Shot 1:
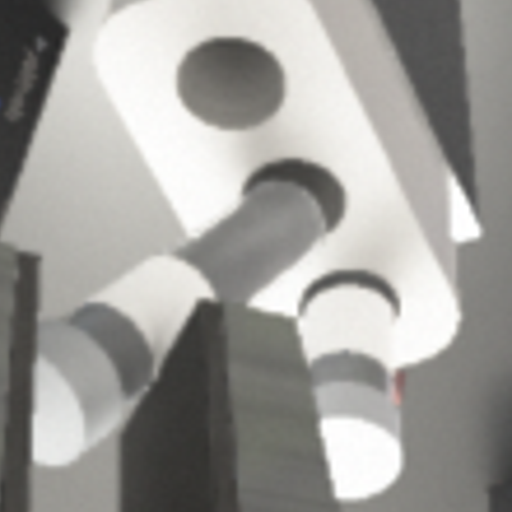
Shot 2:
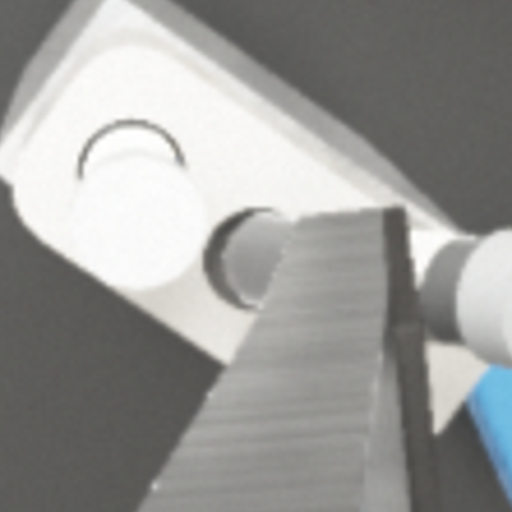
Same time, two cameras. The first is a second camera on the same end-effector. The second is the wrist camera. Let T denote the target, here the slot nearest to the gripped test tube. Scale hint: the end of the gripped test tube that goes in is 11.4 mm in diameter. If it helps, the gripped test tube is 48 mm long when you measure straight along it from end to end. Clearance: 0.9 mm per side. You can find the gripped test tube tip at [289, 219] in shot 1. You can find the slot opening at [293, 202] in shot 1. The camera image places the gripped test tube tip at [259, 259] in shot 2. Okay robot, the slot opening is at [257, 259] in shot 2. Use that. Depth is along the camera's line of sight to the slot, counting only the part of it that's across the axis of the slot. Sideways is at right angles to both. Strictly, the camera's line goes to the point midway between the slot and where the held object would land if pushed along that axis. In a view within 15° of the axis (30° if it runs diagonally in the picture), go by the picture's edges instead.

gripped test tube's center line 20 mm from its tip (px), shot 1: [195, 289]
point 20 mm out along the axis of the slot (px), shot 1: [282, 309]
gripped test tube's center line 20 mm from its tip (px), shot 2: [364, 276]
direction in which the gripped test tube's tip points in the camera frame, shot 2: [-0.59, 0.07, 0.80]
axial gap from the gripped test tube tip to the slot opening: 0.003 m
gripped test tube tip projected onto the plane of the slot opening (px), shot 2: [256, 253]
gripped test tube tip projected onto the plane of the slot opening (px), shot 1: [290, 206]
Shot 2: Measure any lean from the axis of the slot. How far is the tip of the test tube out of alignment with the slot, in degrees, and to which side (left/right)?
29 degrees, left
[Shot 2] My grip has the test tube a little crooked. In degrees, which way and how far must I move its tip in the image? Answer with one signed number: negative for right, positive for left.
-29°
